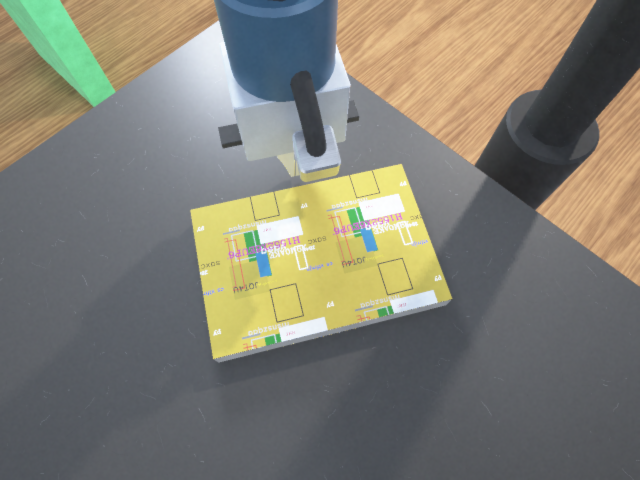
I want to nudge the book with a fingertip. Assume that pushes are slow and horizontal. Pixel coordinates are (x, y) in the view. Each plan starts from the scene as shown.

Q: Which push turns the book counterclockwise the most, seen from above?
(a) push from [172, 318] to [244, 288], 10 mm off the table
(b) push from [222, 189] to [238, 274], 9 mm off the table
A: (b)

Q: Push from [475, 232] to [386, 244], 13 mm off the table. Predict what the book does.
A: It slides along with almost no turn.

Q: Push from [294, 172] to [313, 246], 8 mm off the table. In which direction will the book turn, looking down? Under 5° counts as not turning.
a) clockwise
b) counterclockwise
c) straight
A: c

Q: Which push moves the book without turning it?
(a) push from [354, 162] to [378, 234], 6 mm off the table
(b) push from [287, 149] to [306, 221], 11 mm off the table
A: (b)

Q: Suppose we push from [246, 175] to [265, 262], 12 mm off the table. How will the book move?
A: It slides, and turns counterclockwise by about 25° (seen from above).

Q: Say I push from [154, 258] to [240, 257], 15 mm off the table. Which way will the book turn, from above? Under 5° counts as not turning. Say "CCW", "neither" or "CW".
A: neither

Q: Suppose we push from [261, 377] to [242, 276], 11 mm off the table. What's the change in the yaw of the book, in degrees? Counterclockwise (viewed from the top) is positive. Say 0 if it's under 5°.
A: -27

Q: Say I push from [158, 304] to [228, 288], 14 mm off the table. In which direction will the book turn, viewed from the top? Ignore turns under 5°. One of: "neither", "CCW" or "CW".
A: neither

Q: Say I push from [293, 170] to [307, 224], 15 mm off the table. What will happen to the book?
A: It slides along with almost no turn.
